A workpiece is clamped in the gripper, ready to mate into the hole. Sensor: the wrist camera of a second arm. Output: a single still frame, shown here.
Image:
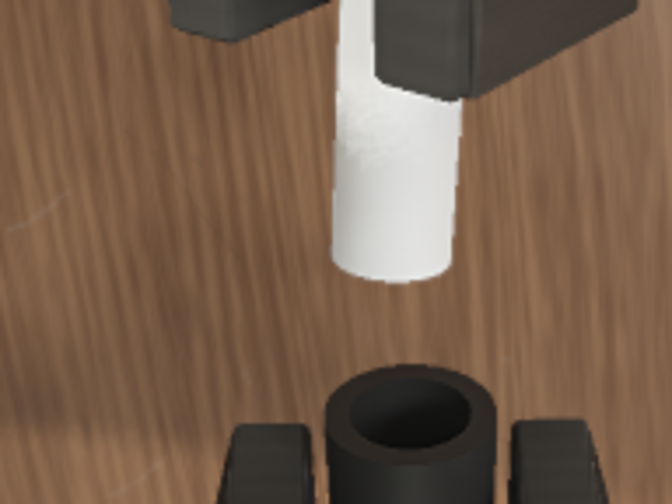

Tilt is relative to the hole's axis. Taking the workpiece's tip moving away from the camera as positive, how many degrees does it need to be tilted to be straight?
6°
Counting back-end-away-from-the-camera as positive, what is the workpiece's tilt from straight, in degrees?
6 degrees
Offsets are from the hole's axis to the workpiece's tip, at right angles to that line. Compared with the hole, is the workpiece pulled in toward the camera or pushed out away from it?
Pushed out
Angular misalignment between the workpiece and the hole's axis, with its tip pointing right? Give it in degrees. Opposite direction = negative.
-4
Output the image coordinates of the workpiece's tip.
[391, 256]
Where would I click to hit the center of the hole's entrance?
[410, 412]
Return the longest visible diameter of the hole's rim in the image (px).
122 px
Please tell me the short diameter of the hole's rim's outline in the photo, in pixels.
71 px
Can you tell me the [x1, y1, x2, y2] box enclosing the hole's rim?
[349, 378, 471, 449]
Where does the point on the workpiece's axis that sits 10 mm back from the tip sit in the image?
[397, 129]
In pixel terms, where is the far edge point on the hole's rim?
[409, 377]
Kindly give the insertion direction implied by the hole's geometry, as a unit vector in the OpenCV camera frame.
[0.01, 0.83, 0.56]
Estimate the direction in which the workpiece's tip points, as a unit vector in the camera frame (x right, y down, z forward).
[-0.06, 0.88, 0.47]
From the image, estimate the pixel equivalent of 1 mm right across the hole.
12.6
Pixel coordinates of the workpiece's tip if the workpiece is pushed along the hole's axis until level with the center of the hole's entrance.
[394, 404]
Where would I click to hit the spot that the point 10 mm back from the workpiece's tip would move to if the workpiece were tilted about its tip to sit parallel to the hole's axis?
[388, 134]
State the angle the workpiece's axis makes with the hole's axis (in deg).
7°
